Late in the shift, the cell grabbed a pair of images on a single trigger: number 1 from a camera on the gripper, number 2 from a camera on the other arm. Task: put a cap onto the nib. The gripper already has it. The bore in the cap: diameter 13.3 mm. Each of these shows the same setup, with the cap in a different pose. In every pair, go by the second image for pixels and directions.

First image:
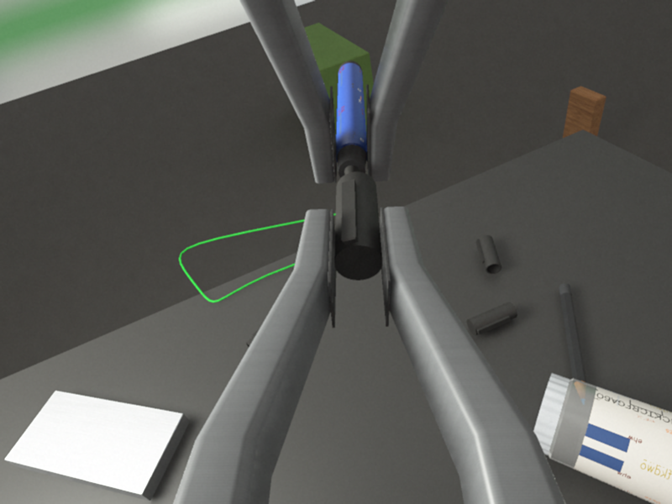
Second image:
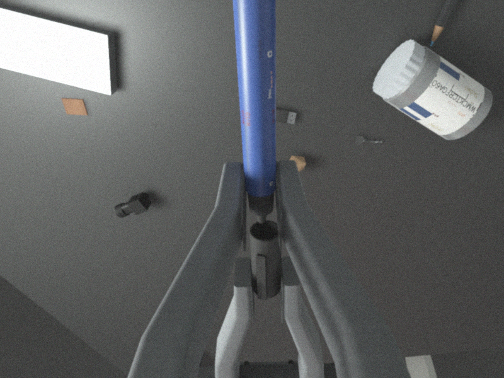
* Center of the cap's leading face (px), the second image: [265, 230]
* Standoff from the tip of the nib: 6 mm

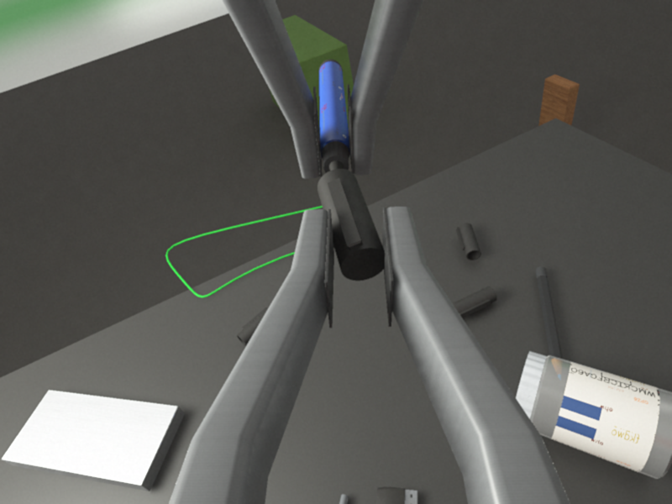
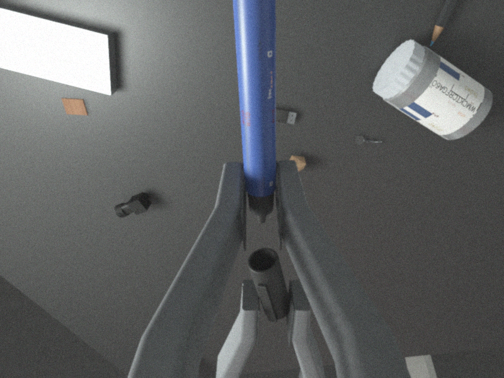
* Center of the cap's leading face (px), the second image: [262, 259]
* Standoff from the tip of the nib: 18 mm

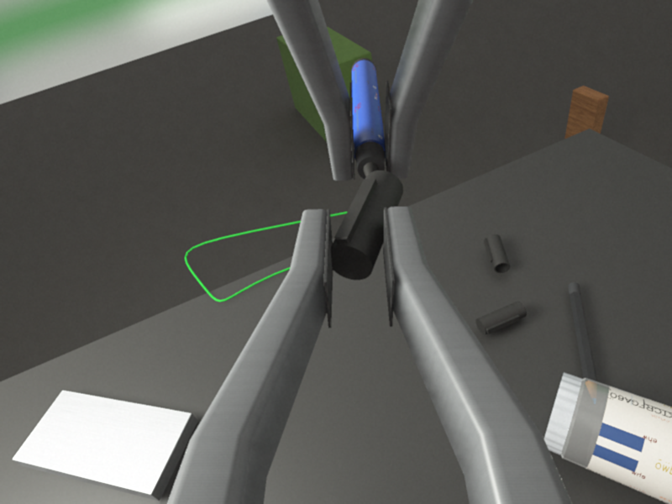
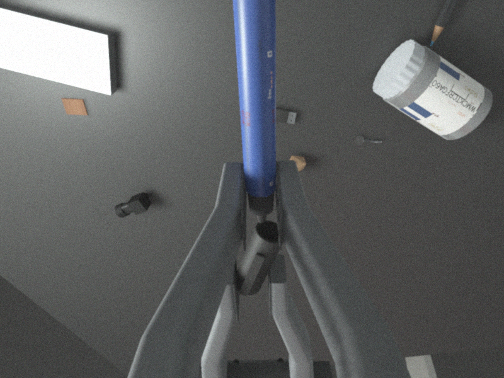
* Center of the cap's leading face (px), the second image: [270, 231]
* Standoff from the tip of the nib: 7 mm

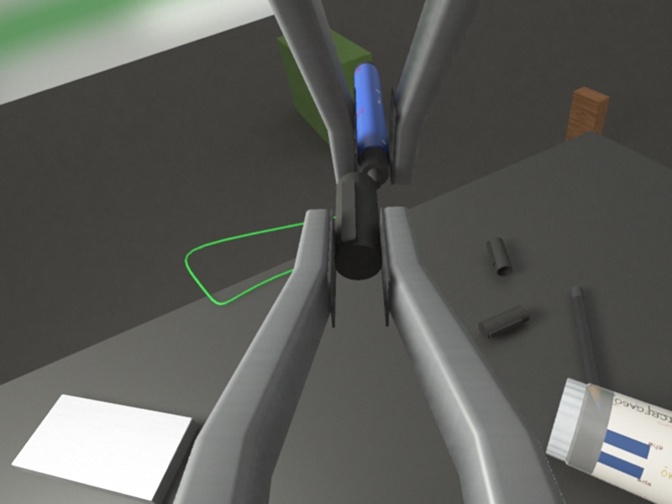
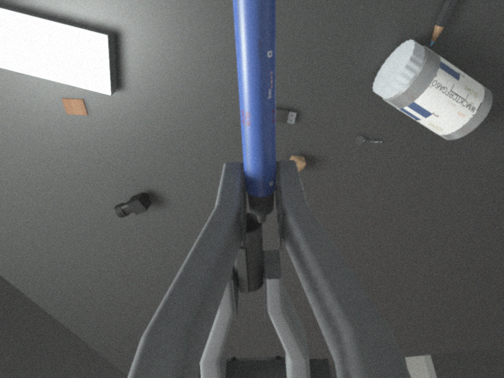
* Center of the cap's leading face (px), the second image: [245, 222]
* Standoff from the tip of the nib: 1 mm
